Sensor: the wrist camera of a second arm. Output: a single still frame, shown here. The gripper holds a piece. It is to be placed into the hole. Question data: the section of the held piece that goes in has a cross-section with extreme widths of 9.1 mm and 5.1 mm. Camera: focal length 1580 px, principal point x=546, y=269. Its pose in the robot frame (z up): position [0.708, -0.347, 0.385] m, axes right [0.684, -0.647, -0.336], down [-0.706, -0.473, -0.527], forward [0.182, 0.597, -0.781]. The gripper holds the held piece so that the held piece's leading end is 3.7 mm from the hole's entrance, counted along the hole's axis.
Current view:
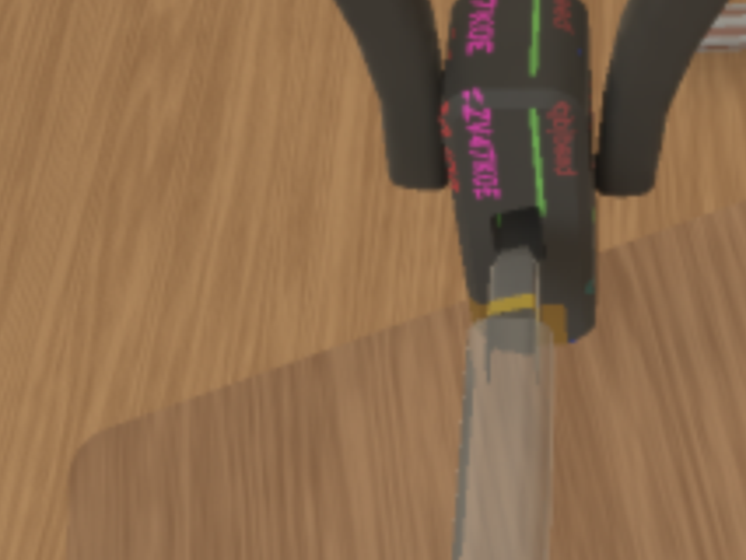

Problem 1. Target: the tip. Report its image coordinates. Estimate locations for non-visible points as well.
x=516, y=261

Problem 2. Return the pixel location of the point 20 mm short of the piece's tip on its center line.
x=508, y=419

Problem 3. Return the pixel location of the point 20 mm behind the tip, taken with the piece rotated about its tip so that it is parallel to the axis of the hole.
x=508, y=419

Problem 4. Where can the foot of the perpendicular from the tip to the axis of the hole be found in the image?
x=516, y=261

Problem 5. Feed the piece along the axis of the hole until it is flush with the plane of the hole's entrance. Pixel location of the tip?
x=518, y=235

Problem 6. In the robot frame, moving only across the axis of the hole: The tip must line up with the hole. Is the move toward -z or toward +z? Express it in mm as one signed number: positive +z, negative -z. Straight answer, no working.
0

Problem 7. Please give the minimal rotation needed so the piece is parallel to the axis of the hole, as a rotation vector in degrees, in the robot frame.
[0, 0, 0]

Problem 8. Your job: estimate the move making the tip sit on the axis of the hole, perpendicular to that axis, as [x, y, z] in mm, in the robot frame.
[0.0, 0.0, 0.1]

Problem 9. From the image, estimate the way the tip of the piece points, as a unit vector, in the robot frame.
[0.70, 0.72, -0.05]
